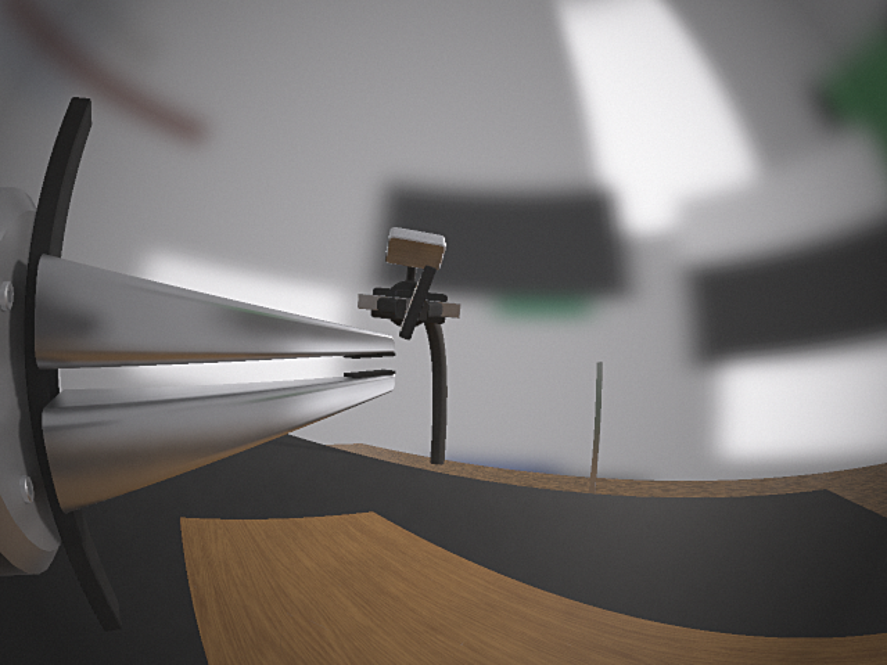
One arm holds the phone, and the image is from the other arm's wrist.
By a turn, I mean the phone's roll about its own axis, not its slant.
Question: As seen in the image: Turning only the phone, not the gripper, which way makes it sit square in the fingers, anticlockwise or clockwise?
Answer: anticlockwise
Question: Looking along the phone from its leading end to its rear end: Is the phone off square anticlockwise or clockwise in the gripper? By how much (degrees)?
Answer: 14.8° clockwise
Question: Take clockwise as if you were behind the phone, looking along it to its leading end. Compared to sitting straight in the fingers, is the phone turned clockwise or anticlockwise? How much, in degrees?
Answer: 14.8° anticlockwise
